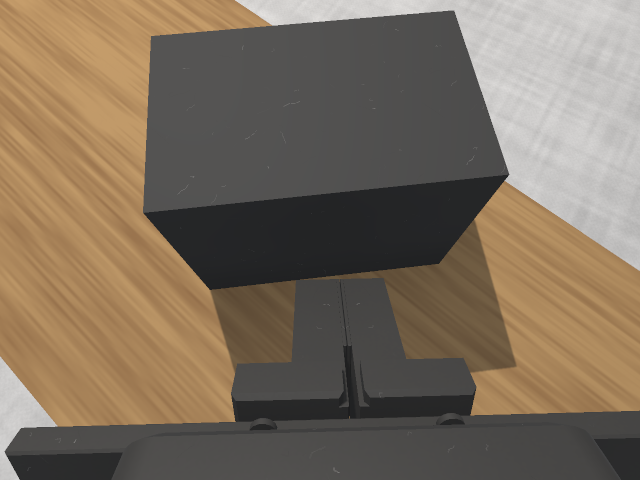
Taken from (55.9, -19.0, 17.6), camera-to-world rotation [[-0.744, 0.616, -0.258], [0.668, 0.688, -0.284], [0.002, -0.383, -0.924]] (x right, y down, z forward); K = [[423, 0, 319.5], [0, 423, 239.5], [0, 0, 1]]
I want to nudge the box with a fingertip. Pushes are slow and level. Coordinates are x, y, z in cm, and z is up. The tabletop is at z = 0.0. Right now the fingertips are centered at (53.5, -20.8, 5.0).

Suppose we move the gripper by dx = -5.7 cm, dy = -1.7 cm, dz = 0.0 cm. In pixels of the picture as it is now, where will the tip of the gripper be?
(425, 166)

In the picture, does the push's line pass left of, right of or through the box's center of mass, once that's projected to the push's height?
Right of it

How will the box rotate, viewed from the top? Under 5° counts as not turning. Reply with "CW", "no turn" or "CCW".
CCW

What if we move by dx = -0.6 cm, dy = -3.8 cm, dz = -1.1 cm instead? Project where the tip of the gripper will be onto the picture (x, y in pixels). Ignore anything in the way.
(277, 228)

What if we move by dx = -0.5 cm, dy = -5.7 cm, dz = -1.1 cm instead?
(243, 195)
